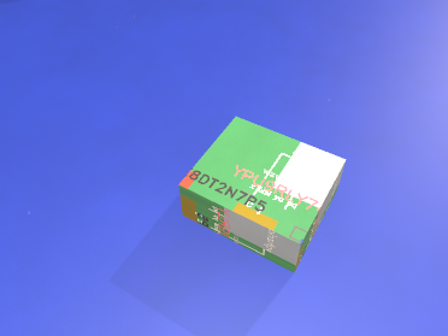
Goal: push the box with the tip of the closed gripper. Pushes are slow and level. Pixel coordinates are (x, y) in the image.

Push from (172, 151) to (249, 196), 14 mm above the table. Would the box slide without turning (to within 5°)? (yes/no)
no
